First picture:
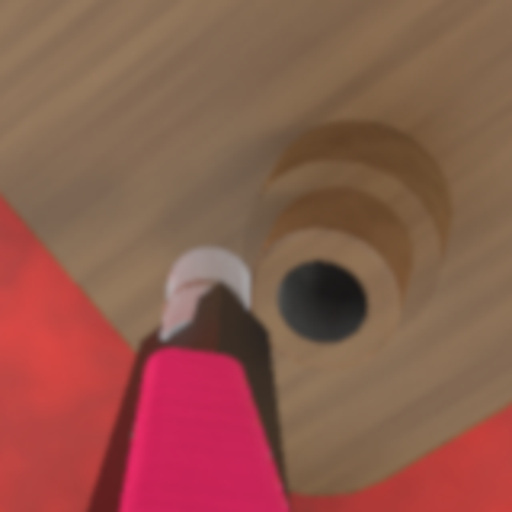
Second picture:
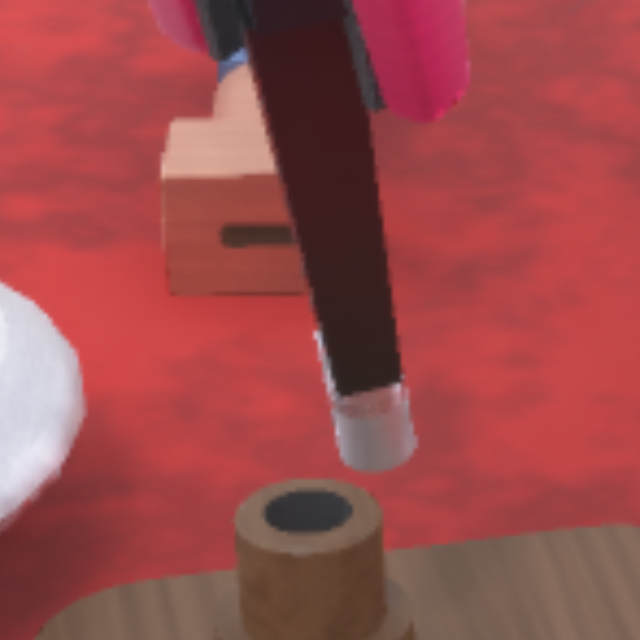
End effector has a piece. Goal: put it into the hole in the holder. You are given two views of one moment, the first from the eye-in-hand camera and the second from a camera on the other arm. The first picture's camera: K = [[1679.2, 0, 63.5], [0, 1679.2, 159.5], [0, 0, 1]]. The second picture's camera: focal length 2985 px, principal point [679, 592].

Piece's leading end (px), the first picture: [209, 282]
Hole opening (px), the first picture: [322, 302]
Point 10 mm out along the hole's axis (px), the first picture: [298, 366]
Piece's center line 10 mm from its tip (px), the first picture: [202, 352]
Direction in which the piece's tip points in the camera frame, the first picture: [0.13, -0.38, 0.92]
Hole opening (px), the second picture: [308, 511]
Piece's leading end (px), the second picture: [378, 450]
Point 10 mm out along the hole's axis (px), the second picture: [301, 388]
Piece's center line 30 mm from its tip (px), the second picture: [308, 93]
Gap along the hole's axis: 2 mm
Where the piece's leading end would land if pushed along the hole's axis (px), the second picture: [379, 470]
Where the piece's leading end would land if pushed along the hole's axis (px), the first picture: [215, 273]
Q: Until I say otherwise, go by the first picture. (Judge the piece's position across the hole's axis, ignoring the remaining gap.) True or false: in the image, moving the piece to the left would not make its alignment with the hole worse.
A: False
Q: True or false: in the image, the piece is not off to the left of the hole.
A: False
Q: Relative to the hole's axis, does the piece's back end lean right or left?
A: Right
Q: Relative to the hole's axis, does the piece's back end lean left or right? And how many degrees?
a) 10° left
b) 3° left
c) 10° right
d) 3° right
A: c
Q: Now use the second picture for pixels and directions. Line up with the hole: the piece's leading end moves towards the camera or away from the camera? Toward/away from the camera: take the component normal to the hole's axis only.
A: Towards
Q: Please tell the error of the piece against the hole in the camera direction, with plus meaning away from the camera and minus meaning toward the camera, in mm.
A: +6 mm
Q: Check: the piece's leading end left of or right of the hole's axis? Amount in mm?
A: Right, 5 mm
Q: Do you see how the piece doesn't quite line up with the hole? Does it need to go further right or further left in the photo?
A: It needs to go further left.
